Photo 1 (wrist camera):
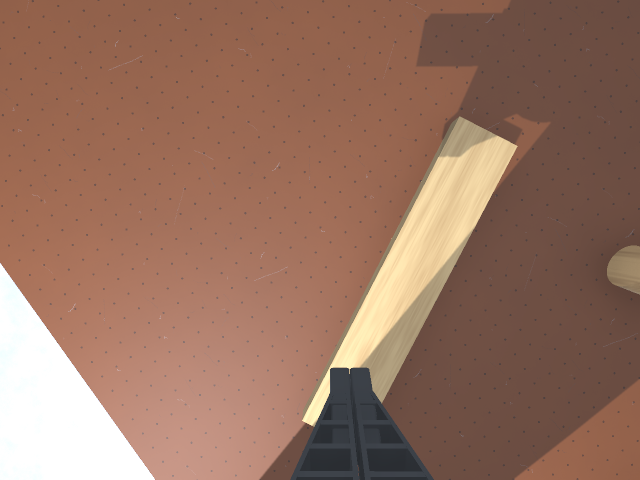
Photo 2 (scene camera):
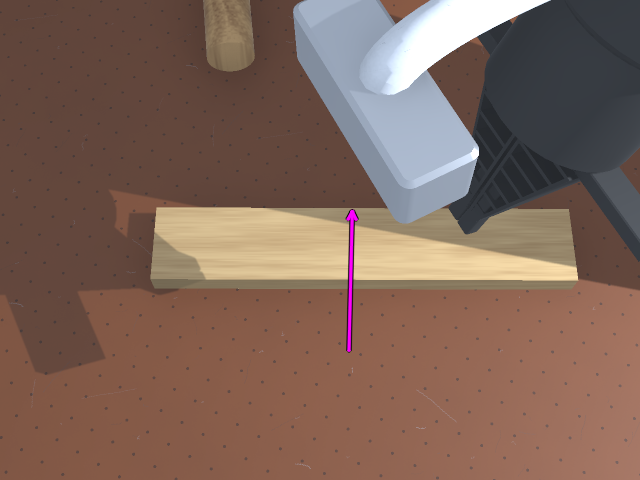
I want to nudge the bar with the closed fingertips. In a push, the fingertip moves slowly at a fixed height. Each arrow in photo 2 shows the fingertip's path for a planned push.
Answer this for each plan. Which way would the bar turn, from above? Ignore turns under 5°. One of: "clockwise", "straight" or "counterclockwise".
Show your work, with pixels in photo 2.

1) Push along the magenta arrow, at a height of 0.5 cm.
Center of mass: (363, 248)
Path: (349, 350) to (352, 211)
Looking along the push, its line passes 0.7 cm left of the center of mass.
Pushing on the left turns it clockwise.
Answer: clockwise
